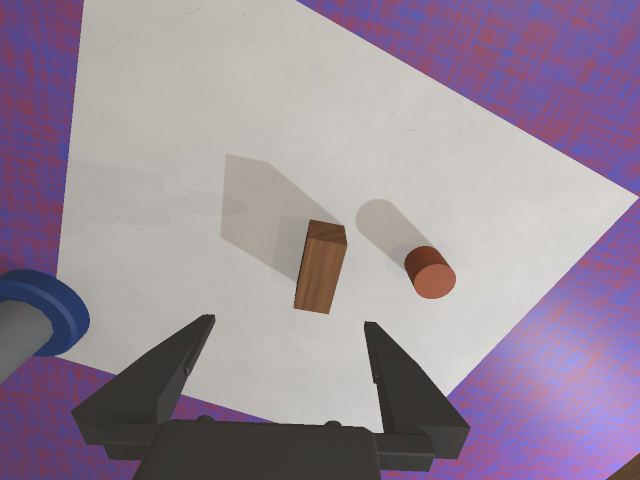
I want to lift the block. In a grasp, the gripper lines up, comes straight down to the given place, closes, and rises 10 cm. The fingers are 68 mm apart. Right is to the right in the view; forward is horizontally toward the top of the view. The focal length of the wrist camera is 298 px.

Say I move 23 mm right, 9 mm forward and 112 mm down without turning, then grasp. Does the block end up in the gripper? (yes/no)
no

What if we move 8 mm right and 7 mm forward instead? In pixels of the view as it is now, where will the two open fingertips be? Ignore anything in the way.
(230, 304) and (382, 311)

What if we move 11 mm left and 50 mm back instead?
(208, 391) and (336, 397)
